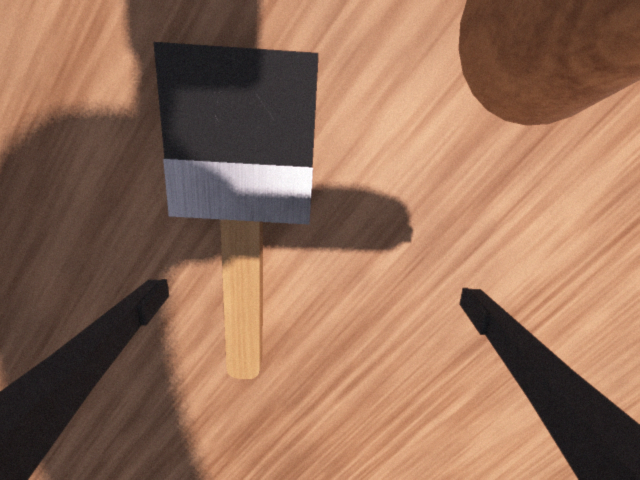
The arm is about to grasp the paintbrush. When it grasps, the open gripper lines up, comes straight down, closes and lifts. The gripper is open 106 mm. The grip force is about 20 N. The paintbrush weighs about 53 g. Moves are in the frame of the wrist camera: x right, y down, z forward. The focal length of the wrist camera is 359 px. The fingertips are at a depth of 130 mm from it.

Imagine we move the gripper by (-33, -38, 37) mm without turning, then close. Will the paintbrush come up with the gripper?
Yes.

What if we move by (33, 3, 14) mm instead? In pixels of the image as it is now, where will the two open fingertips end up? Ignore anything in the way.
(265, 290) and (528, 298)
